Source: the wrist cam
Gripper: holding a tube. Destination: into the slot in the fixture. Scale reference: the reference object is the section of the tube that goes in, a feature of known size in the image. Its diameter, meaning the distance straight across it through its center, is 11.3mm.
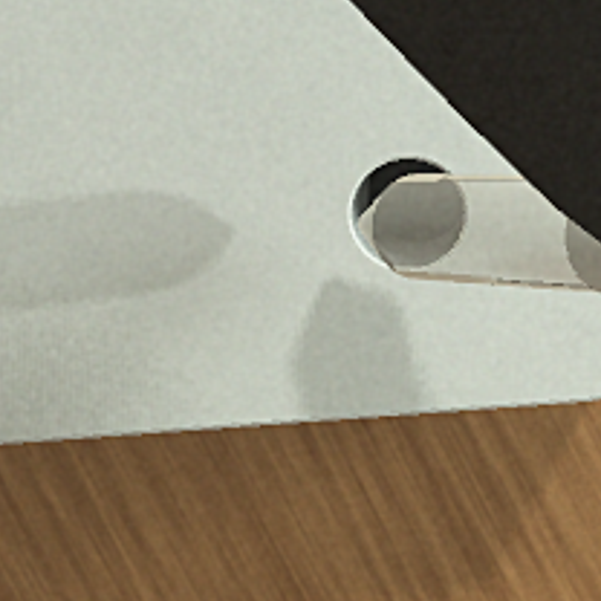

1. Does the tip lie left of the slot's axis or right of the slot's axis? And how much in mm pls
3.7 mm left

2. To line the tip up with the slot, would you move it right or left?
right

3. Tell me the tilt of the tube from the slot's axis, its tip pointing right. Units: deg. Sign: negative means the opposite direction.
-33

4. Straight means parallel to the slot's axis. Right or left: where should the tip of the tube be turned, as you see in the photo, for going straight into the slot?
right

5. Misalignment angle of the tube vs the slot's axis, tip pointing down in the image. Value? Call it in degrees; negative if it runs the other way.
+1

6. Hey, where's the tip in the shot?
(370, 224)

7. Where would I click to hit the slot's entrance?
(408, 213)

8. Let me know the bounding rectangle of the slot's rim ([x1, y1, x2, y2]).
[351, 159, 464, 268]

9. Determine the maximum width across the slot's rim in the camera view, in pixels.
113

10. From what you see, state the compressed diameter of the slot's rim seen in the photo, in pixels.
108

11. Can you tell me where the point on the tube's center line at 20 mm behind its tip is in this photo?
(471, 228)

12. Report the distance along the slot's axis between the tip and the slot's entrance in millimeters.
Can't tell exactly when looking along the axis: probably 0 to 19 mm. A look from the side would help.

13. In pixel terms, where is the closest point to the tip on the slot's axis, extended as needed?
(405, 220)

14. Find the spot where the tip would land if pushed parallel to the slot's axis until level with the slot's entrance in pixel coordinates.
(374, 218)
